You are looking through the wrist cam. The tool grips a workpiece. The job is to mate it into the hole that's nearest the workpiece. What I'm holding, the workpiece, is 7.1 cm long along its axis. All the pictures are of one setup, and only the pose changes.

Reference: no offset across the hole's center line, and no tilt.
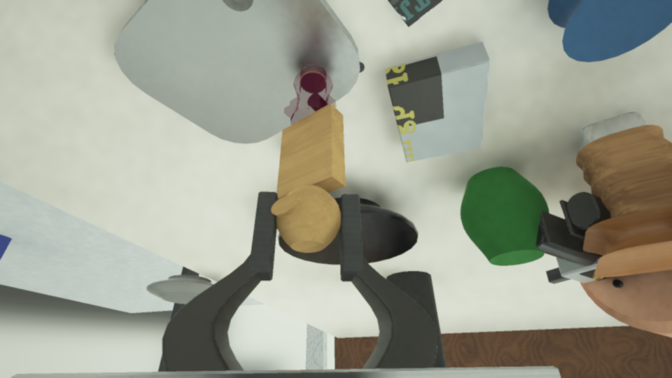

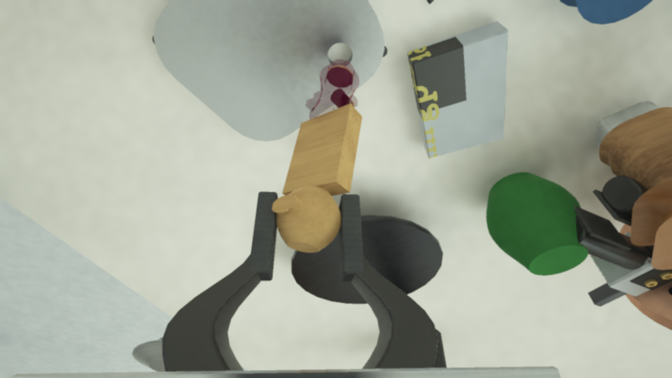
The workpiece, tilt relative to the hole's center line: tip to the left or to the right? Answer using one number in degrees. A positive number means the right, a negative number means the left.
13.6
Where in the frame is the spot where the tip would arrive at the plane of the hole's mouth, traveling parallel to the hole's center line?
(340, 55)

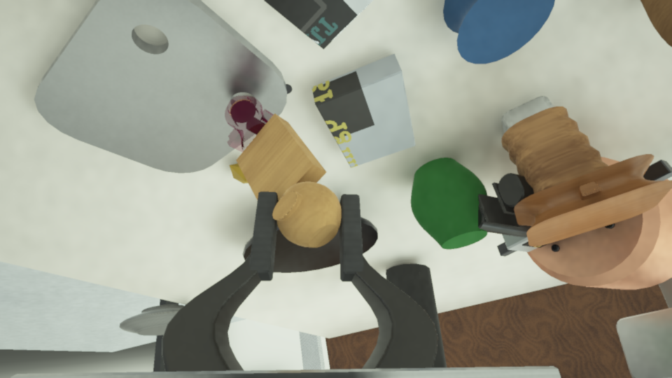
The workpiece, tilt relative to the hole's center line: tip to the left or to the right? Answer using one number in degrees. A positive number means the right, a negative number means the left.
-17.1
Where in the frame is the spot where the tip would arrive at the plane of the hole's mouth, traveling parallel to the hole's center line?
(239, 100)

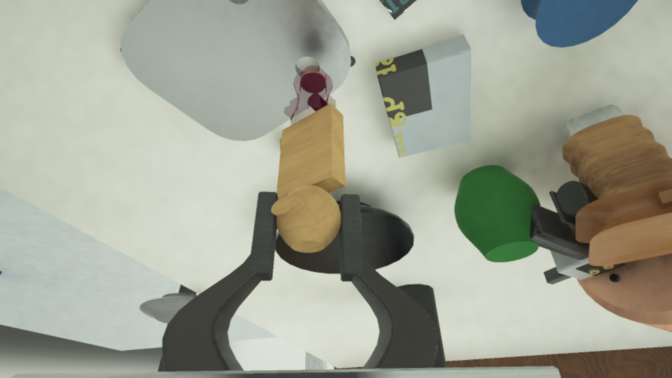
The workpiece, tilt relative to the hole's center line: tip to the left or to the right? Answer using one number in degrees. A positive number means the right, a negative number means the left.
0.4
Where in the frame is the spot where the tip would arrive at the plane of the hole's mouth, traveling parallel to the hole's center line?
(313, 61)

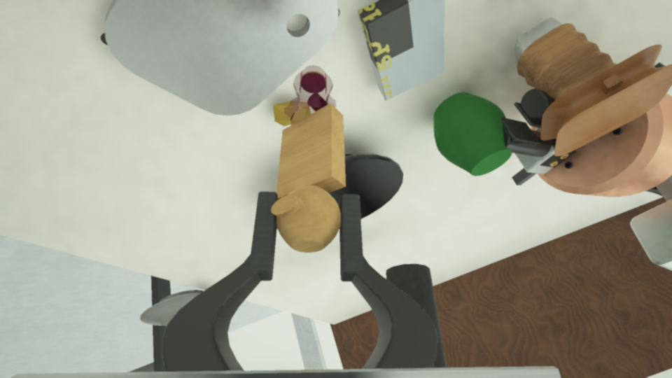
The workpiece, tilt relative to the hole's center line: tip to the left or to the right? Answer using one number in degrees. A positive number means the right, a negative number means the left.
16.5
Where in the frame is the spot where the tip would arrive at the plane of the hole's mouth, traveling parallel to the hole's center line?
(295, 33)

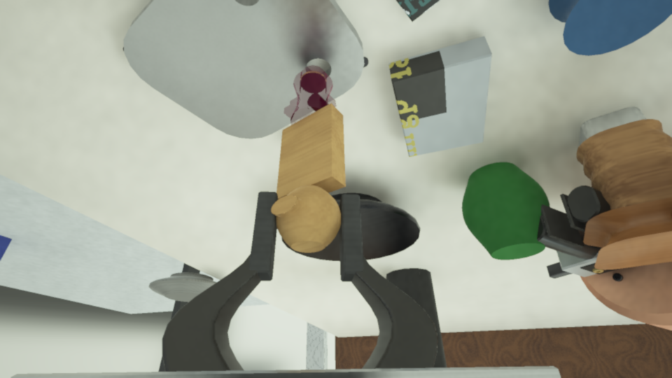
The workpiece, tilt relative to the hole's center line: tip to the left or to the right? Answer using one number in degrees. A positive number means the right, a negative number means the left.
0.1
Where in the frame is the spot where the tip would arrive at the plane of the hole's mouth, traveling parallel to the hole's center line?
(313, 69)

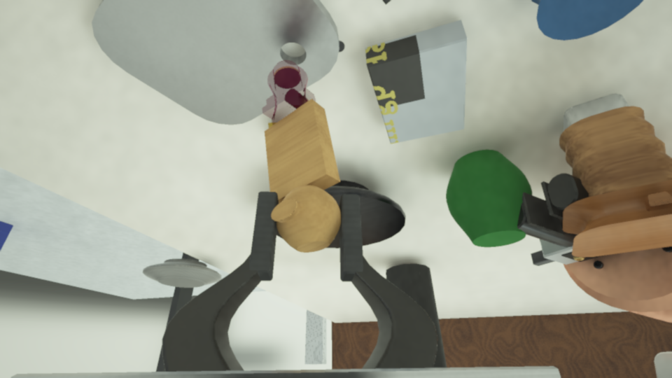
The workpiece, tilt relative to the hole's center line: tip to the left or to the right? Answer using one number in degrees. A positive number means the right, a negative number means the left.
-9.7
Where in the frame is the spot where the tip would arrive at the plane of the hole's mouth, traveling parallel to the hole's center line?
(287, 55)

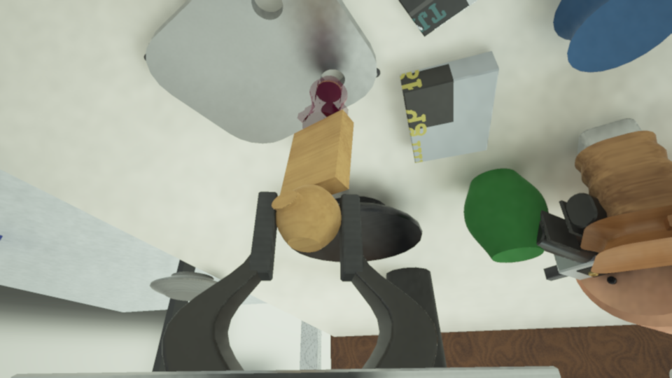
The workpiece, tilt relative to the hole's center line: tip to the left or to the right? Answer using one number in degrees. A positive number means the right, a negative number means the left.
5.9
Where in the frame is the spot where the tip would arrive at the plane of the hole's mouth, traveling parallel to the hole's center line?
(329, 77)
